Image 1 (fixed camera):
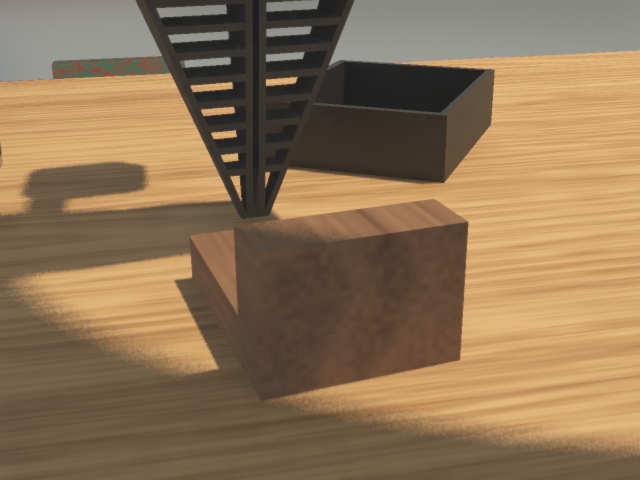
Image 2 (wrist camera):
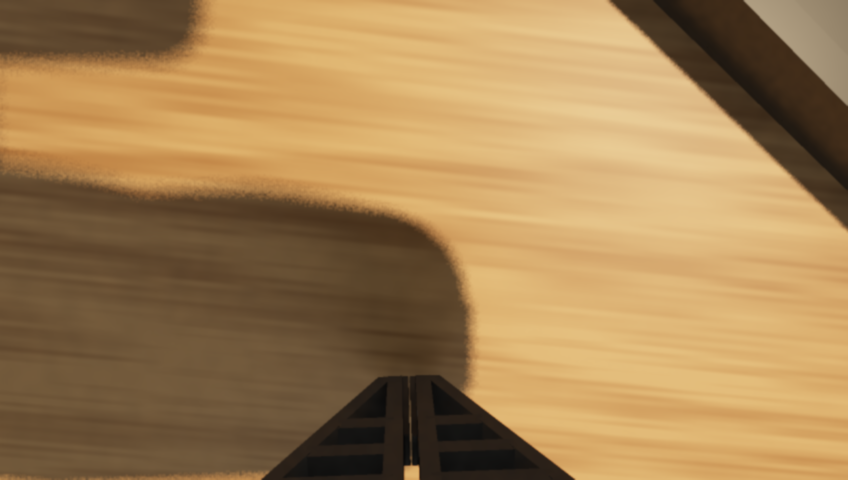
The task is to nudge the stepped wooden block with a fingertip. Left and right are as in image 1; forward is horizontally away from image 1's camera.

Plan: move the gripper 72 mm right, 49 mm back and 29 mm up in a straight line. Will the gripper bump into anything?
No.
